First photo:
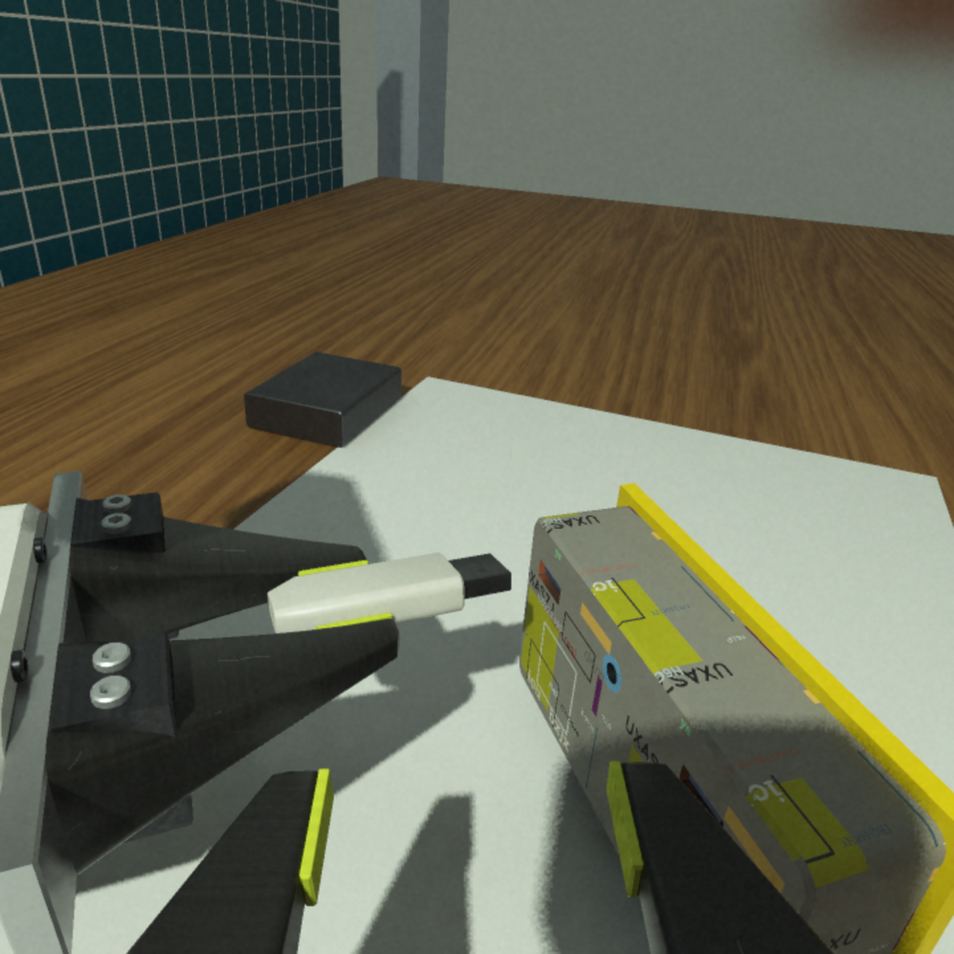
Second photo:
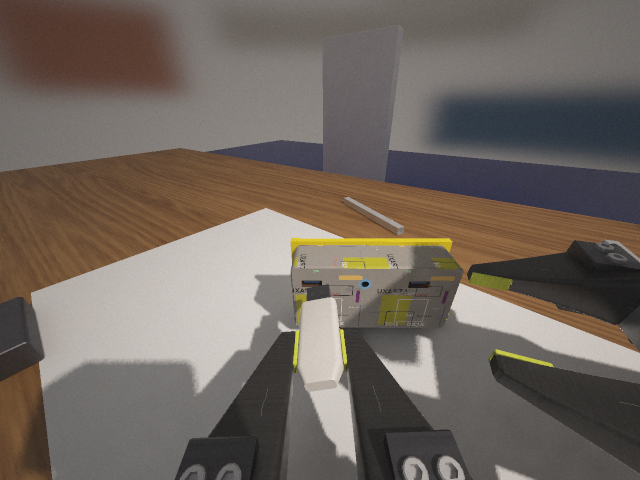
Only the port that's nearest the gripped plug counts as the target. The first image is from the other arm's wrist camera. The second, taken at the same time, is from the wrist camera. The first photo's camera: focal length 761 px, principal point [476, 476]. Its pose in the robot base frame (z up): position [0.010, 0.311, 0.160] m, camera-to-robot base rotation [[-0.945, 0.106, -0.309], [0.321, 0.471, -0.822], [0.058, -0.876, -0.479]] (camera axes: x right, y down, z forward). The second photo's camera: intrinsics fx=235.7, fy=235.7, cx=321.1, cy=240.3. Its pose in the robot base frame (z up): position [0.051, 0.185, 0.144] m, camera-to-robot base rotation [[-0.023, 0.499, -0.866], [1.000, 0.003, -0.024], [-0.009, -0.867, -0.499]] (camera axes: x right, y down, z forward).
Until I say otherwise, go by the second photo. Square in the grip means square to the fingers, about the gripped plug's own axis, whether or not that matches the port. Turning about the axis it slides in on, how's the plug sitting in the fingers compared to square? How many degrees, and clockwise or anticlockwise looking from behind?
12 degrees anticlockwise
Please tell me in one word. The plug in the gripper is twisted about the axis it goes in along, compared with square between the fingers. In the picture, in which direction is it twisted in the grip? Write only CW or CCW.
CCW
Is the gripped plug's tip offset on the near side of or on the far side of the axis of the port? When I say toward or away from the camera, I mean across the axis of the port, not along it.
near side
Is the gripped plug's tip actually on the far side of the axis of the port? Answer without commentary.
no
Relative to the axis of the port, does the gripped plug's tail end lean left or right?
right
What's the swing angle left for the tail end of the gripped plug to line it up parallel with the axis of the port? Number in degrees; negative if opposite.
3
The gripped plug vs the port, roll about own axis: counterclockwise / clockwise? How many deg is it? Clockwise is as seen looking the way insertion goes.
counterclockwise, 12 degrees
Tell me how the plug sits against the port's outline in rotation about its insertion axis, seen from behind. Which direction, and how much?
Counterclockwise, 12 degrees
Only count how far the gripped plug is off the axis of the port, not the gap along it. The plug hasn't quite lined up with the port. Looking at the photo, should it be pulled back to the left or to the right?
It should be pulled back to the left.
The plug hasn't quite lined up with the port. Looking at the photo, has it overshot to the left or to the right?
It has overshot to the right.
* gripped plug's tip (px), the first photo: [501, 571]
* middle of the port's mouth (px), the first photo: [549, 581]
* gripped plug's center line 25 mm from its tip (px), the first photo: [394, 590]
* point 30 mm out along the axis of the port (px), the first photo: [431, 601]
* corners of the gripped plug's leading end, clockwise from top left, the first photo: [490, 552], [511, 572], [512, 590], [491, 570]
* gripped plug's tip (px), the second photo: [318, 288]
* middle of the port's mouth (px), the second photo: [311, 283]
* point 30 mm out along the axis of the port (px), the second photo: [308, 322]
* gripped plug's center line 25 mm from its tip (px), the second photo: [319, 326]
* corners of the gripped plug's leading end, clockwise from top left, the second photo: [306, 287], [328, 283], [330, 289], [308, 293]
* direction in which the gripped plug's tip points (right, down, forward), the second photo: [-0.02, -0.50, 0.87]
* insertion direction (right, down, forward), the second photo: [0.02, -0.50, 0.87]
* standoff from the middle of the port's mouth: 15.2 mm
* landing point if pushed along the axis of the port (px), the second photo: [319, 271]
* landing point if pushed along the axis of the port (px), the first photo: [561, 561]
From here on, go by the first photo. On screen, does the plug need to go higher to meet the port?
No
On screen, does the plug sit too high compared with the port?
Yes
